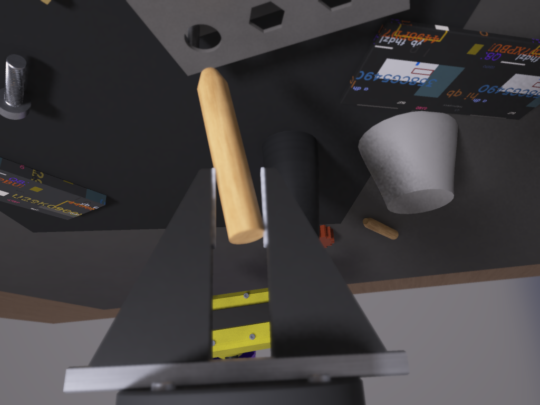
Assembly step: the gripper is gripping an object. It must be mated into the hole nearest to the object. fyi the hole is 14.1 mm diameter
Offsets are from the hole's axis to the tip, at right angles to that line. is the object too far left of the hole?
no

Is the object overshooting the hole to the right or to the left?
right

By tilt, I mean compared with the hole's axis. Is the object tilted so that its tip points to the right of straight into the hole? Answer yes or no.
no

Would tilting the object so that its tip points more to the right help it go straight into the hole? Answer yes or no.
yes

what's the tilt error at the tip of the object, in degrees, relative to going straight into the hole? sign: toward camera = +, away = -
-4°

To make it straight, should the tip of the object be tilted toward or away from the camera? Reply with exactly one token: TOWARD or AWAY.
TOWARD

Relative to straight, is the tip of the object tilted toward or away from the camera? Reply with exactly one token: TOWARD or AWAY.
AWAY
